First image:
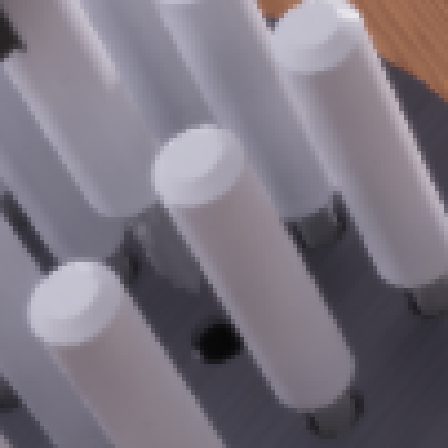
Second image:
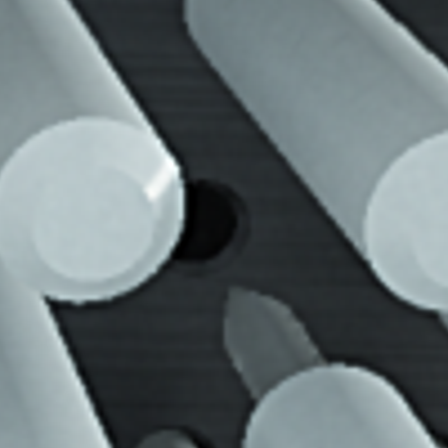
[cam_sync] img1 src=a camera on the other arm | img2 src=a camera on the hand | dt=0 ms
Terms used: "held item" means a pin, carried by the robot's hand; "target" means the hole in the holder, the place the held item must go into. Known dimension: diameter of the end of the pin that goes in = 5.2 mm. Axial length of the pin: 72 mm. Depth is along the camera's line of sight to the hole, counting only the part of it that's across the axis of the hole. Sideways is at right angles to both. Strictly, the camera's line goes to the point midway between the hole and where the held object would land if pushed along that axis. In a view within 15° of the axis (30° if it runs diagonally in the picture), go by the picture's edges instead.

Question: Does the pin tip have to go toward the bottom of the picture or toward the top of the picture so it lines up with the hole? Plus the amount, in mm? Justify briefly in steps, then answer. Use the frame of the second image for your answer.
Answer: Tip at [234, 290], hole at [198, 229]
Gap along the axis ≈ 11.1 mm
Pushed straight in, it lands at [199, 236]
Its miss has a component of 7.3 px toward the bottom of the picture
Scale that way ≈ 12.28 px/mm
Offset = 7.3 / 12.28 = 0.6 mm
=> Up, 0.6 mm
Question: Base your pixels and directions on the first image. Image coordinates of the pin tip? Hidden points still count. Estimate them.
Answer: [195, 293]
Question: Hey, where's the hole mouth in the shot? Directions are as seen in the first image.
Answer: [218, 338]
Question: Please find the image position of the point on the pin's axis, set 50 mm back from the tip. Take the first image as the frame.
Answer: [53, 55]
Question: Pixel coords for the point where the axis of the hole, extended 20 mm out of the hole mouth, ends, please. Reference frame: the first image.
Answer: [168, 254]
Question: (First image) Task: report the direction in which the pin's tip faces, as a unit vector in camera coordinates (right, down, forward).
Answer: [0.26, 0.55, 0.79]
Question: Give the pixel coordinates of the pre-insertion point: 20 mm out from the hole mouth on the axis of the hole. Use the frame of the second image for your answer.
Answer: [263, 330]
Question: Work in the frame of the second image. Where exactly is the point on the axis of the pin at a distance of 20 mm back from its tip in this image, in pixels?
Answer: [306, 406]
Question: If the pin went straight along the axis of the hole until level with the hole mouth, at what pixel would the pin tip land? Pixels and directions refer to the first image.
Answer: [222, 339]
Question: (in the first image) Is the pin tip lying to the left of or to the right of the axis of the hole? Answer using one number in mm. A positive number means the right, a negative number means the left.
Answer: 0.3
